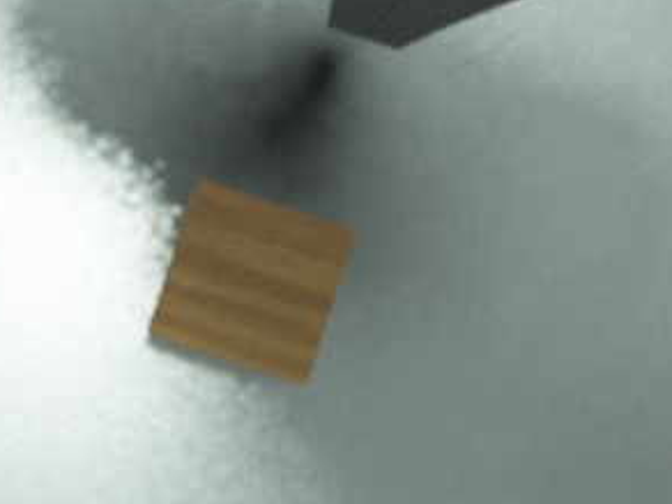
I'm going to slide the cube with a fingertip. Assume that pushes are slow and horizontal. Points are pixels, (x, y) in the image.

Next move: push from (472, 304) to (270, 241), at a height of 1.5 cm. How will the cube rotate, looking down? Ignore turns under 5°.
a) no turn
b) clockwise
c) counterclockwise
c
